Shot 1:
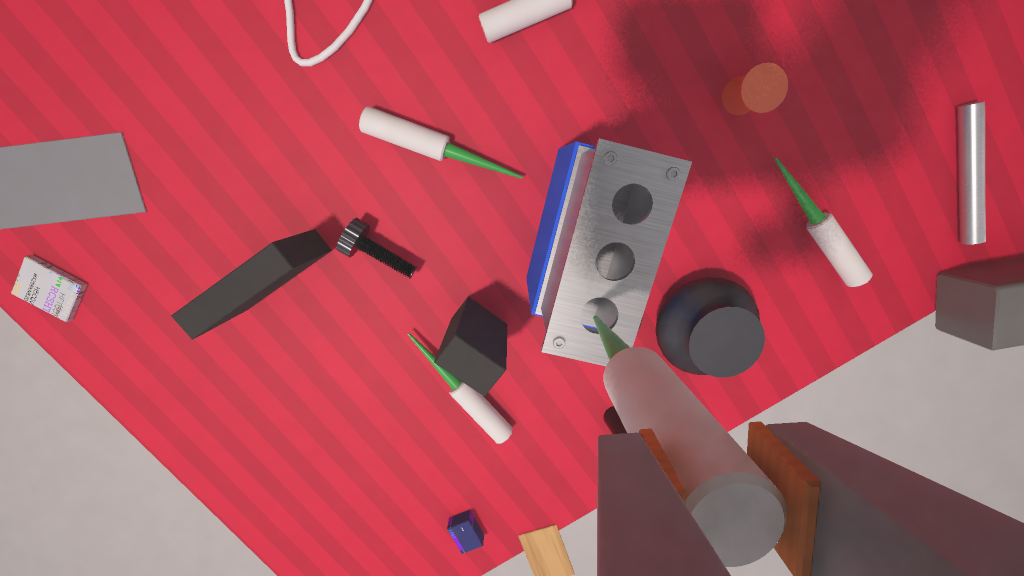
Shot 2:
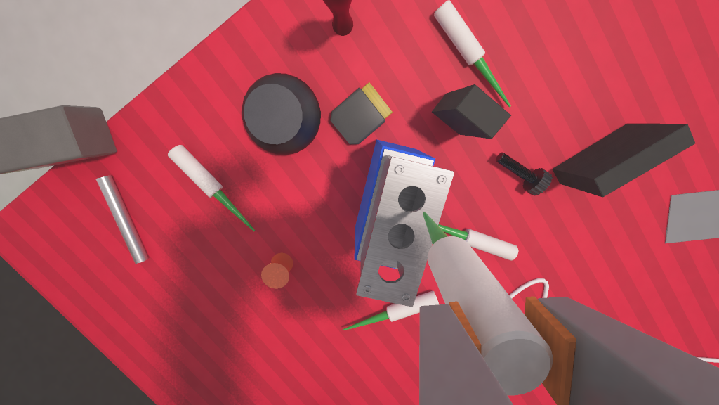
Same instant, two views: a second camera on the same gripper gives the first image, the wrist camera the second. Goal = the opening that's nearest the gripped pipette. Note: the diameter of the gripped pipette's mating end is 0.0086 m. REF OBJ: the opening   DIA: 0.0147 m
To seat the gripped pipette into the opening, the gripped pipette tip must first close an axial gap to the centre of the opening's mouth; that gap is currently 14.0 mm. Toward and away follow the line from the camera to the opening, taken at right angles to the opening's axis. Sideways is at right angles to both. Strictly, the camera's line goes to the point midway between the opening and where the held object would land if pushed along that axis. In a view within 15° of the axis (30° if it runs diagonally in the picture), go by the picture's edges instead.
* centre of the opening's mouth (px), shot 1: (599, 315)
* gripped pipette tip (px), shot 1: (595, 317)
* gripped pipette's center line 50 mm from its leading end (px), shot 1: (634, 376)
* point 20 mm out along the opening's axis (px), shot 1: (610, 333)
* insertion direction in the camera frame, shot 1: [0.00, -0.25, 0.97]
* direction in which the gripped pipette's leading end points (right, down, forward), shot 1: [-0.02, -0.22, 0.97]
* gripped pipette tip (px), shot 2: (424, 213)
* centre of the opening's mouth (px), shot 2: (411, 199)
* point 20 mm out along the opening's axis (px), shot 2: (418, 209)
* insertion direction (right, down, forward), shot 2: [0.00, -0.24, 0.97]
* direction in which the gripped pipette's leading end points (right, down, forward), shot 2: [0.01, -0.27, 0.96]
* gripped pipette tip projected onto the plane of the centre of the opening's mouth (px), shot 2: (419, 206)
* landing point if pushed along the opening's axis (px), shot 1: (588, 306)
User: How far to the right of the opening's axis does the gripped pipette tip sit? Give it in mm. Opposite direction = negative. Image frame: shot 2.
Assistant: 4
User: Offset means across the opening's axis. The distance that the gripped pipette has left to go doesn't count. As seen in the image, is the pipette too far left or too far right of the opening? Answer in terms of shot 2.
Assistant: Too far right
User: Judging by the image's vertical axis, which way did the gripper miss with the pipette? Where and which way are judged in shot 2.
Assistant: Down
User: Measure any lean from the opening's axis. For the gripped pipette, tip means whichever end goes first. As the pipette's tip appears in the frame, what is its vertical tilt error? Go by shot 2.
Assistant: Tip tilted up
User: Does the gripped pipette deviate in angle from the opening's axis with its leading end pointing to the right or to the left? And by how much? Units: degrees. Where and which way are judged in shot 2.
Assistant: right, 1°
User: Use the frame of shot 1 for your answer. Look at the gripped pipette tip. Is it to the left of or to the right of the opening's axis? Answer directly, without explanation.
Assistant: left
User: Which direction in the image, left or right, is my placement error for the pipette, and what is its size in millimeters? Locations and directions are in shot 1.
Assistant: Left, 2 mm
